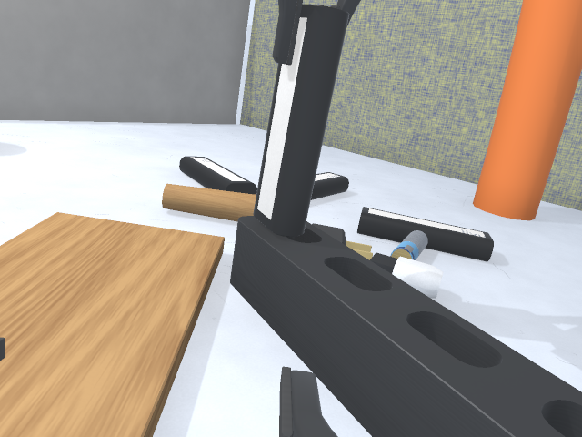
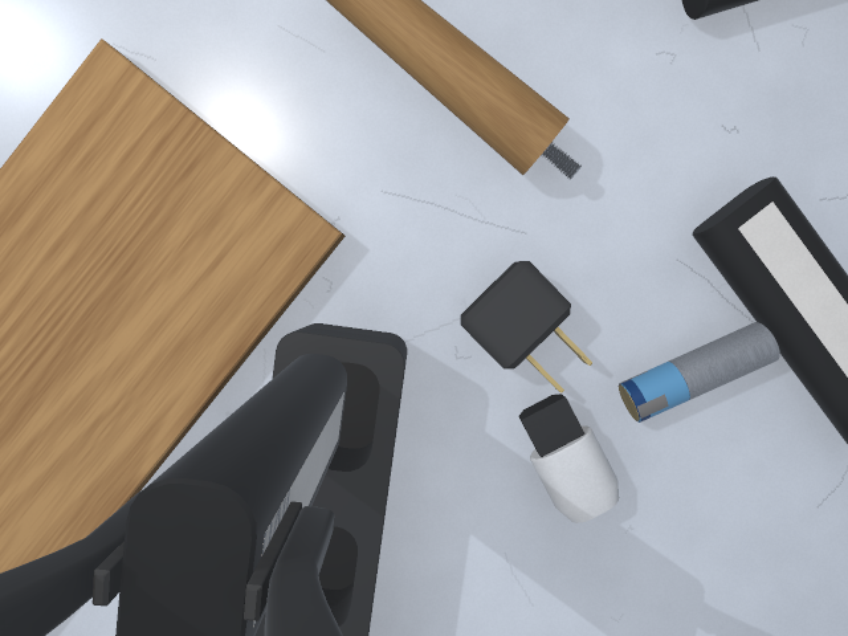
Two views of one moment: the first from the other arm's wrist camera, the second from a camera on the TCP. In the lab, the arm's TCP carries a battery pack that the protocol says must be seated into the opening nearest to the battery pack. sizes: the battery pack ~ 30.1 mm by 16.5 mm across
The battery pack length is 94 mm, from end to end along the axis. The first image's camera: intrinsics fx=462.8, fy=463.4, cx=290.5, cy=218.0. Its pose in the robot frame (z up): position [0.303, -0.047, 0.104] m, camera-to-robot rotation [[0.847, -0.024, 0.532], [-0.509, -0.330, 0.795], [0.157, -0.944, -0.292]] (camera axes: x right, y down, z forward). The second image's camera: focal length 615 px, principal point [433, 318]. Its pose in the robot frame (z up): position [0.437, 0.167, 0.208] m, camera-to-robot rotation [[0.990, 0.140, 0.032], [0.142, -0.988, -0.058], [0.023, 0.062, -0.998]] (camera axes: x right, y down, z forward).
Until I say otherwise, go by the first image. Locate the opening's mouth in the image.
[294, 230]
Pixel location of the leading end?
[277, 223]
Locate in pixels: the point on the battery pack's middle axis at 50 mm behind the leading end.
[297, 117]
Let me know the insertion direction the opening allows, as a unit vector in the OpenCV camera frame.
[-0.16, 0.94, 0.29]
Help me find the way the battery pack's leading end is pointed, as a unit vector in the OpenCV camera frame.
[-0.18, 0.93, 0.33]
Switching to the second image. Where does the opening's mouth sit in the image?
[344, 417]
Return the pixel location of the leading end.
[314, 406]
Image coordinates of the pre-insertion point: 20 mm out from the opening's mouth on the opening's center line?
[334, 434]
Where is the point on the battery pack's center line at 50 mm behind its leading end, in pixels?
[269, 470]
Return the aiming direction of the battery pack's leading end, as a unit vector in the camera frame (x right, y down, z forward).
[-0.02, -0.11, 0.99]
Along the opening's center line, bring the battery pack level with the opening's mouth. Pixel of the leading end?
[316, 404]
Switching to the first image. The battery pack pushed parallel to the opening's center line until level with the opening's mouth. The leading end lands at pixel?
[276, 229]
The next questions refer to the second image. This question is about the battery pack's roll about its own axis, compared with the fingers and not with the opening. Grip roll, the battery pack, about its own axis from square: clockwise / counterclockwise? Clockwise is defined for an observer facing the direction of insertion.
Clockwise
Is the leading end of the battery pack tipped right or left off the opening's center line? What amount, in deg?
Right, 0.5 deg
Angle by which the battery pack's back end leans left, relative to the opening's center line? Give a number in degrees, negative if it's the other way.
+0.5
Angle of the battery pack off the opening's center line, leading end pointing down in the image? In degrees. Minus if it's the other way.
-2.9
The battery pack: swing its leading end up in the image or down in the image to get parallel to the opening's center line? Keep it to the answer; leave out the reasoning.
Down
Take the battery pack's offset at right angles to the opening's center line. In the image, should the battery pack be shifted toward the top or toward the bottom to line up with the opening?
Toward the bottom
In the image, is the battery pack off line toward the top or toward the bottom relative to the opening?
Toward the top
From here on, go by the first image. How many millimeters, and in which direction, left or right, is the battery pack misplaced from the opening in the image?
8.5 mm, left
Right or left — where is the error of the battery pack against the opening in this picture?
Left
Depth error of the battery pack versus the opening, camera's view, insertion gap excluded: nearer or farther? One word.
nearer
